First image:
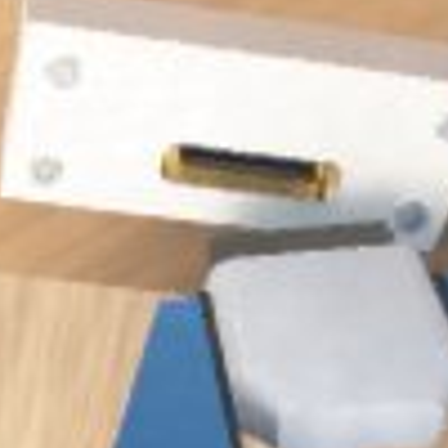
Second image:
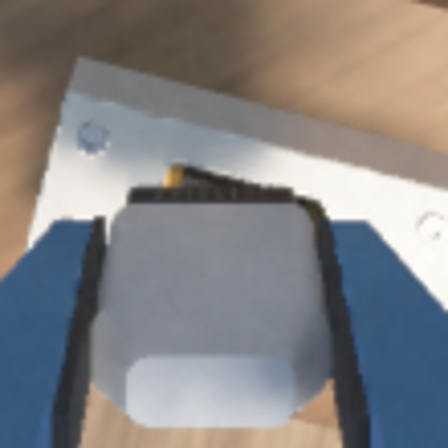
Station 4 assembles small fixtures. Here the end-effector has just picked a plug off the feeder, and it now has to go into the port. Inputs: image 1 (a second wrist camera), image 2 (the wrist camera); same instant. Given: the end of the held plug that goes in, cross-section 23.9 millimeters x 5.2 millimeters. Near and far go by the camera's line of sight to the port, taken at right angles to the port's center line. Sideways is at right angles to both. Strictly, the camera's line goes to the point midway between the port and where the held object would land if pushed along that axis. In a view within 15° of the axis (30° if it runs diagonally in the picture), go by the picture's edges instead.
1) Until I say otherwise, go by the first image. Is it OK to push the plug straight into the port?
Not yet. Turn the plug 15° clockwise, as seen from its rear end. Shift the plug 3 mm to the left and 6 mm nearer to the camera. Then push it straight in.
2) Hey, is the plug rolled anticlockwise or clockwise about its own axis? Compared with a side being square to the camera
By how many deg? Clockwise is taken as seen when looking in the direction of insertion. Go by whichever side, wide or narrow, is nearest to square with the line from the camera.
17° clockwise
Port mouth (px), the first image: [250, 173]
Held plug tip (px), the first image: [297, 242]
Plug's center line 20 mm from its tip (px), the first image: [328, 336]
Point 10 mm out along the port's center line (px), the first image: [262, 212]
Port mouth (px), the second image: [244, 200]
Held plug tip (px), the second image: [211, 203]
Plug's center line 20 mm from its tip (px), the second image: [211, 294]
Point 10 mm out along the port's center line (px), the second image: [246, 238]
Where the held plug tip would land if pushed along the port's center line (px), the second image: [211, 166]
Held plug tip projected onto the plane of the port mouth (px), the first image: [284, 201]
